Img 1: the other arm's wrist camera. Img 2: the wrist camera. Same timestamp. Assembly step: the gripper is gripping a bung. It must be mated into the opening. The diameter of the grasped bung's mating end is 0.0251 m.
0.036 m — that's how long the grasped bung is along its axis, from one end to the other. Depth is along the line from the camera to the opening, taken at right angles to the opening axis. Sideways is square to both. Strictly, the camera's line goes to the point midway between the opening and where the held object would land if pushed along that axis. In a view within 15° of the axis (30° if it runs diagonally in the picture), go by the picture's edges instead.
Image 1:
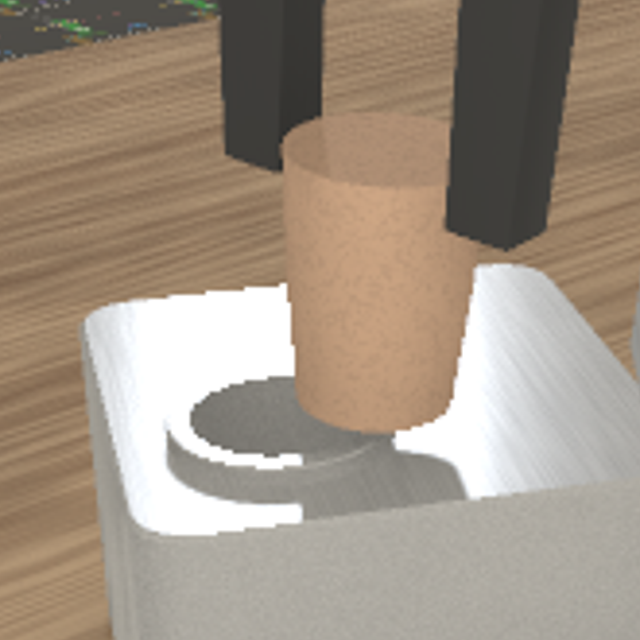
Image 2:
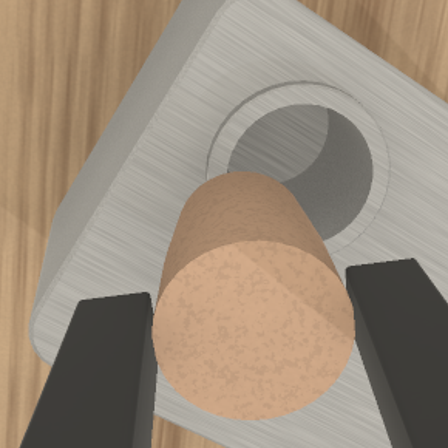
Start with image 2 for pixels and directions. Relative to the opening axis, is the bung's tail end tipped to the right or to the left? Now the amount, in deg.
4.2° left
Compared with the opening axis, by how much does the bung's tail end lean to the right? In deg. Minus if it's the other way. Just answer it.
-4.2
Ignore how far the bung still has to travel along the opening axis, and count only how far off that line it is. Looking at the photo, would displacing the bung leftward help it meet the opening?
No
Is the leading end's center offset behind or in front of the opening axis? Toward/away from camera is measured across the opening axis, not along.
behind
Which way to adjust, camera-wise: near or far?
Near.
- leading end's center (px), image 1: (374, 394)
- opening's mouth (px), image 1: (280, 414)
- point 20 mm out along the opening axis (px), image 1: (273, 280)
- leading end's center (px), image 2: (241, 232)
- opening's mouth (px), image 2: (300, 177)
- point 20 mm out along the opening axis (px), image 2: (325, 218)
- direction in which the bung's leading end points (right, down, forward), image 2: [-0.07, -0.39, 0.92]
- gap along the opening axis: 3.6 mm
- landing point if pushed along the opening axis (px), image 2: (239, 224)
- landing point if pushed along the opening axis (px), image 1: (375, 418)
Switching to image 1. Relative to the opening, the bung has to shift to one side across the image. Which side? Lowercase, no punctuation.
left
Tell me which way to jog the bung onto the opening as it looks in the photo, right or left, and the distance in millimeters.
Left, 13.2 millimeters
